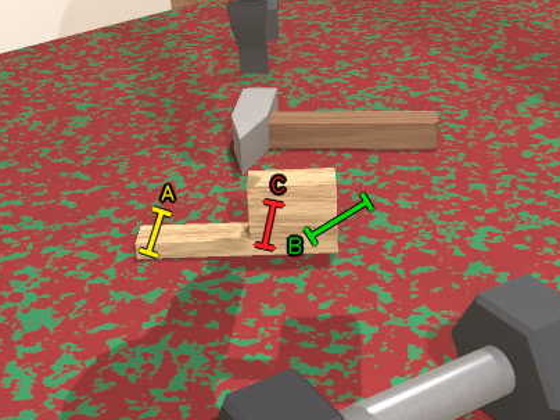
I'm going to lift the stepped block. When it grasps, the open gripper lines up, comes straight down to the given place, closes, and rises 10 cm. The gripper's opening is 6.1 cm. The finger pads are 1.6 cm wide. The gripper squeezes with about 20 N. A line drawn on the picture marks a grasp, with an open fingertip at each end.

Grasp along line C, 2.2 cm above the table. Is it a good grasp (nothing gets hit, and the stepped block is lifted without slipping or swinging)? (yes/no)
yes
